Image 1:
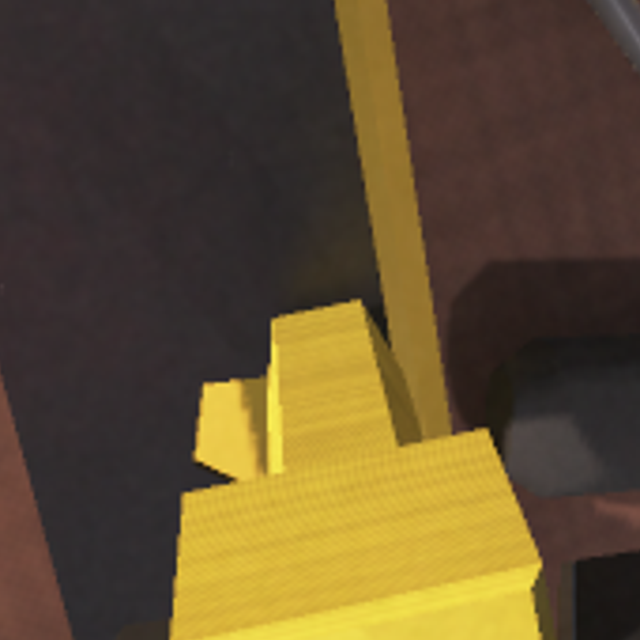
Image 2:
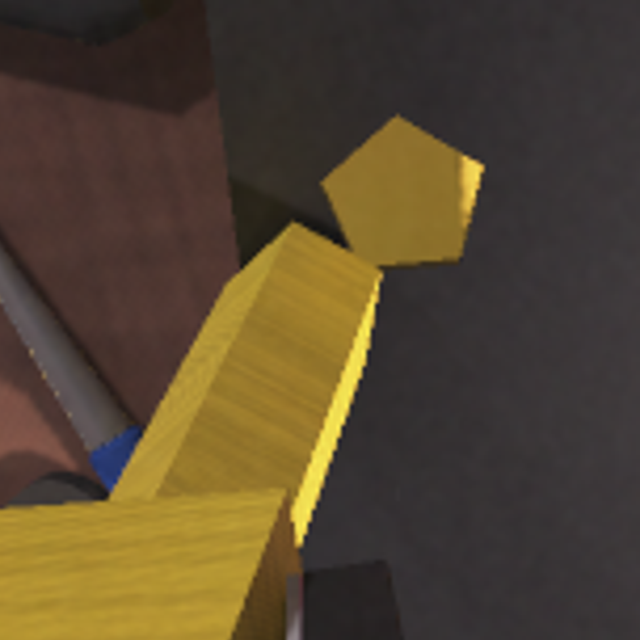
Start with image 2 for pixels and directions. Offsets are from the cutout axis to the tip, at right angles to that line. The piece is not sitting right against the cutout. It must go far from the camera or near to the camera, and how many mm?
Near to the camera, by 9 mm.

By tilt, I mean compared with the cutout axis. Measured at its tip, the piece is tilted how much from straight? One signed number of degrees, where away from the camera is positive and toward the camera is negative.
-3°

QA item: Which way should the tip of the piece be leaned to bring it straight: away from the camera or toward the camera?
The tip should be leaned 3° away from the camera.

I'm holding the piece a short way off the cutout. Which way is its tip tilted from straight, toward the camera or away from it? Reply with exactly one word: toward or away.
toward

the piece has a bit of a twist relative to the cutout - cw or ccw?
ccw

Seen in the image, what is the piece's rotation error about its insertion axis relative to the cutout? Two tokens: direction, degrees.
anticlockwise 3

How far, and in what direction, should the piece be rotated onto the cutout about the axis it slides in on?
3 degrees clockwise

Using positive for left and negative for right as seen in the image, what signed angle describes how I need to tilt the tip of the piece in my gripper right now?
7°

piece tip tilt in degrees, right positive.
7

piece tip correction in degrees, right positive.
-7

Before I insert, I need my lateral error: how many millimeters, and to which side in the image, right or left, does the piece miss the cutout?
8 mm, left

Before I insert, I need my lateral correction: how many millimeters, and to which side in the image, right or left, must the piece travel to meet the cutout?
8 mm, right

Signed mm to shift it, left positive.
-8 mm
